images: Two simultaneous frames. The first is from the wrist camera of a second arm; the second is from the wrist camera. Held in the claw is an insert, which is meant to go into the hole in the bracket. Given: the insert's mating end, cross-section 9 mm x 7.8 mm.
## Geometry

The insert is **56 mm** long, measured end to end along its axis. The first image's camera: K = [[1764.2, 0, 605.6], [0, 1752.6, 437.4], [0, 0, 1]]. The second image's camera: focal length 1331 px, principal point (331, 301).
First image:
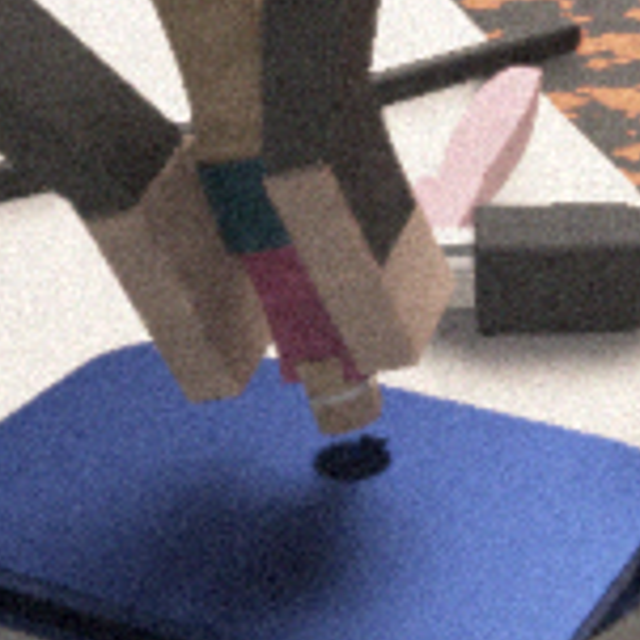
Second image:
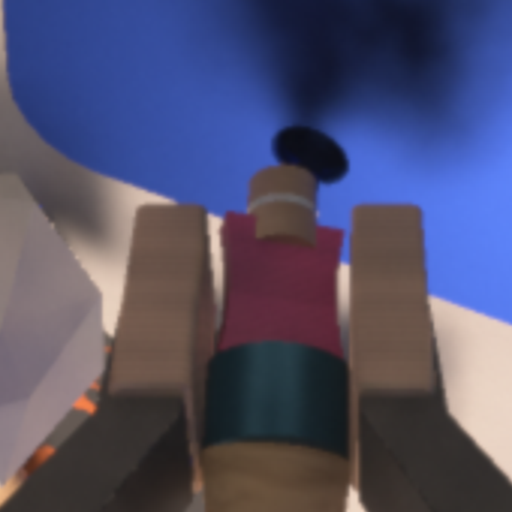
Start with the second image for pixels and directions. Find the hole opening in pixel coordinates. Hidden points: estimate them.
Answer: (309, 155)

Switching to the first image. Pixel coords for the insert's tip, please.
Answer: (351, 422)

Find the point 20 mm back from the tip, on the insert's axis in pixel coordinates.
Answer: (296, 262)

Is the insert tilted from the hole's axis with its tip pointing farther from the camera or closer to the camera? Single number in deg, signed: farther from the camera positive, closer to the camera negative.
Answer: -13

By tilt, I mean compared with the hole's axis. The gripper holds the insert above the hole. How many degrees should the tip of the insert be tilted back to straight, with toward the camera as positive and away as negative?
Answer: -13°

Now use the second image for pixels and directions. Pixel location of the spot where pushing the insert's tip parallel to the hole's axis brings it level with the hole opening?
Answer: (301, 144)

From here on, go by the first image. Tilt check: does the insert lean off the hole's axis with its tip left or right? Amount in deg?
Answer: 14° right

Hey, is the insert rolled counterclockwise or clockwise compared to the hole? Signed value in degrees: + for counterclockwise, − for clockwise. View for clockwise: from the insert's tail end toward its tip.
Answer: -8

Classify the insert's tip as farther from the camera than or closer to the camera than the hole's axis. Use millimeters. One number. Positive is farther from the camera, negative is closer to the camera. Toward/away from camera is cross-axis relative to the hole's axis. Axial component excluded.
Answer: -1.9

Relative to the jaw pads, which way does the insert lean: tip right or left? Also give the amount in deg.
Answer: 0°

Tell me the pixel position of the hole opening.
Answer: (351, 460)

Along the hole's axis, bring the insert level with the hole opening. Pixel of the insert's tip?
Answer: (354, 468)

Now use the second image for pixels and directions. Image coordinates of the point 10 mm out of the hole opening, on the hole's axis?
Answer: (280, 219)

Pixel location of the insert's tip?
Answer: (282, 183)

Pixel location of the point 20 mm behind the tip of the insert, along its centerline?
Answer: (279, 341)
